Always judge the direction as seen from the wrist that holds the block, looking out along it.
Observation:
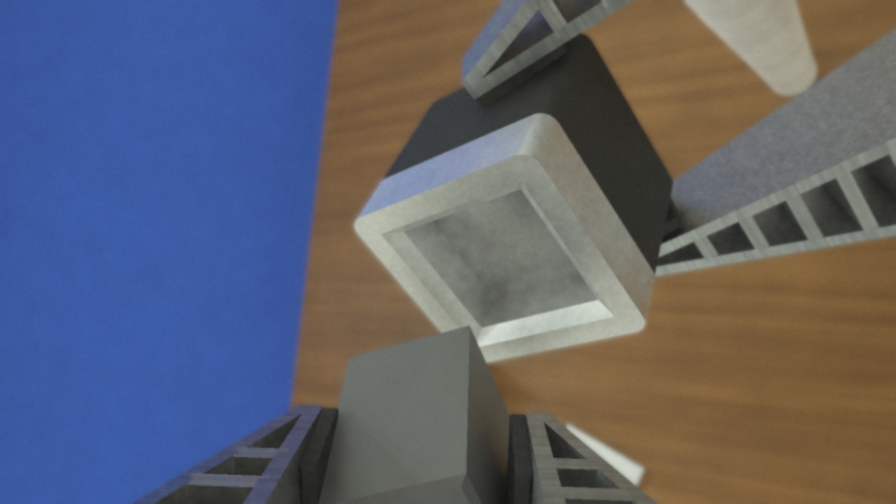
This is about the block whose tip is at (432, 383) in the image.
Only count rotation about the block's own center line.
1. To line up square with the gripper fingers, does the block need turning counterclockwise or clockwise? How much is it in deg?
21 deg clockwise
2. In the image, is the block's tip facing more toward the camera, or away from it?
Away
